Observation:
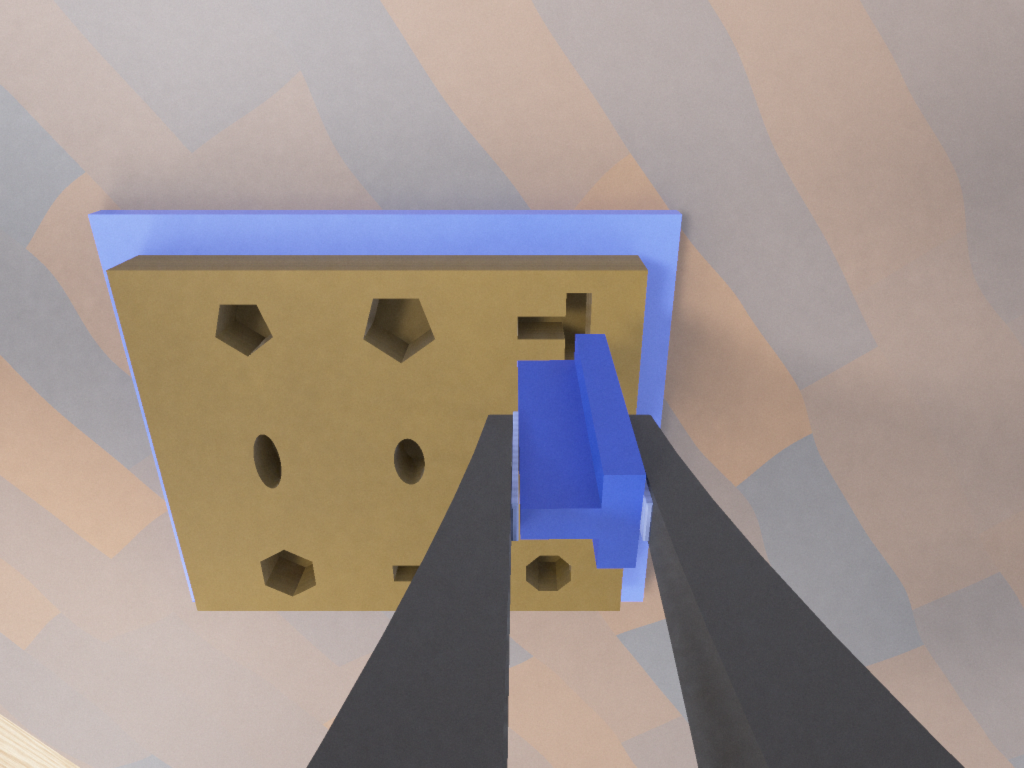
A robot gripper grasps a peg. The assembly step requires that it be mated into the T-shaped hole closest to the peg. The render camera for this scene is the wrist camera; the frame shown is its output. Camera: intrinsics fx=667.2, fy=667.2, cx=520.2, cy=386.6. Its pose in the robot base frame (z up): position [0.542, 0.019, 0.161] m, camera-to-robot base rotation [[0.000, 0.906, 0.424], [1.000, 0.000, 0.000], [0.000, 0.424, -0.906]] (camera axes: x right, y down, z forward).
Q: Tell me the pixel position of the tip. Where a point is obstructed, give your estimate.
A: [560, 372]
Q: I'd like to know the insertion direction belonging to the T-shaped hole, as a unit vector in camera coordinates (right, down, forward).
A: [0.00, -0.42, 0.91]
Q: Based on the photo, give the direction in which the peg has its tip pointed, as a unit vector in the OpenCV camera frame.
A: [-0.01, -0.49, 0.87]
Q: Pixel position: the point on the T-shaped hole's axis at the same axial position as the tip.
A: [560, 373]
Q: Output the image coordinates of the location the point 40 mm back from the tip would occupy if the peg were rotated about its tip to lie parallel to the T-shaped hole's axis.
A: [573, 474]
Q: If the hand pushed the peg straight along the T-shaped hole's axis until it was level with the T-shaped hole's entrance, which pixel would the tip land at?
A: [554, 327]
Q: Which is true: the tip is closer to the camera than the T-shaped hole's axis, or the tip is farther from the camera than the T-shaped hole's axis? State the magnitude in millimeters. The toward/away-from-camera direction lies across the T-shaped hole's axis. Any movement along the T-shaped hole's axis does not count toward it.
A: 0 mm
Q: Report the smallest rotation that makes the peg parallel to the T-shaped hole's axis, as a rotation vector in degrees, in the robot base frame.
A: [1, -4, 0]
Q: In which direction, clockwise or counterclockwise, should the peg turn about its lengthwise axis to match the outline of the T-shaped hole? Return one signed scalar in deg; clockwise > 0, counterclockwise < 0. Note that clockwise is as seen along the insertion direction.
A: 0
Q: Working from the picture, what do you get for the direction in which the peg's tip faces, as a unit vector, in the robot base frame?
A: [-0.07, -0.01, -1.00]
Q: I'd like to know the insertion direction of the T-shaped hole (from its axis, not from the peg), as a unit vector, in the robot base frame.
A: [0.00, 0.00, -1.00]
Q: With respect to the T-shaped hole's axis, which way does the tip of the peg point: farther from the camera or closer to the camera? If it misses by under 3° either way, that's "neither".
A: closer
